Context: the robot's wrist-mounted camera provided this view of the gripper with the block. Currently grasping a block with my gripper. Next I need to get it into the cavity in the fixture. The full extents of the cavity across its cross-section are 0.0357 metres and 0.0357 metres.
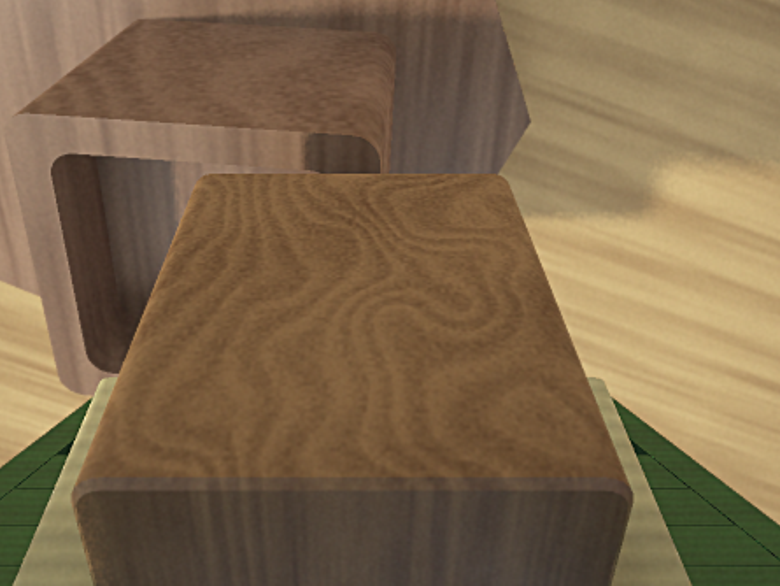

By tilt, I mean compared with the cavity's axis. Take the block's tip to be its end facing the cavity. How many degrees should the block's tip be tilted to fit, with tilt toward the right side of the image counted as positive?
5°
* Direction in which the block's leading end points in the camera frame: [0.00, -0.46, 0.89]
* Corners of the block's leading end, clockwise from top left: [198, 175], [506, 175], [480, 402], [223, 402]
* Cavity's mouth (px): [200, 282]
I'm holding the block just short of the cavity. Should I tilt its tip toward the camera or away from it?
Toward the camera.
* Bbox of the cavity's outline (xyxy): [46, 151, 337, 394]
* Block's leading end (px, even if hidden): [352, 299]
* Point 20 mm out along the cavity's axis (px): [147, 396]
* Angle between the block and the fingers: 0°
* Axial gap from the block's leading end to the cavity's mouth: 8.5 mm
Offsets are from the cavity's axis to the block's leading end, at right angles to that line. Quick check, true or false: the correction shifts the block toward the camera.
False
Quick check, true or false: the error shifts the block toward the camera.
True
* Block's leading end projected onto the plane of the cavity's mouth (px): [359, 256]
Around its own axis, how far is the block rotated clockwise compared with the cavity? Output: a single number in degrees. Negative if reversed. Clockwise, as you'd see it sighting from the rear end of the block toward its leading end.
-2
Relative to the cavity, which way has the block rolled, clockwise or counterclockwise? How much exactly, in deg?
2° counterclockwise
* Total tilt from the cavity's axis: 6°
